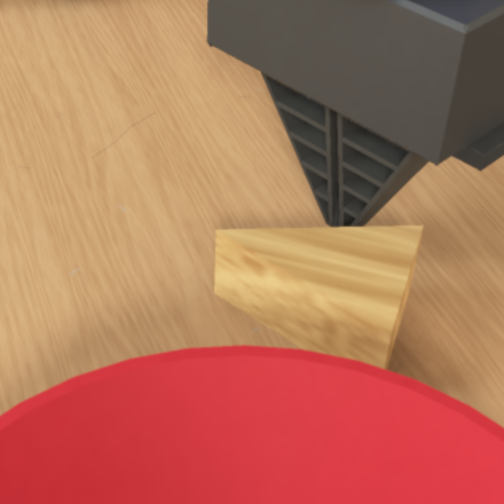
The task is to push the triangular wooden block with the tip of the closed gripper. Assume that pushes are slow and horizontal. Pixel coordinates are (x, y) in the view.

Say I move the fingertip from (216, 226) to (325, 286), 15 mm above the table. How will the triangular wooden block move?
It slides, and turns counterclockwise by about 40° (seen from above).
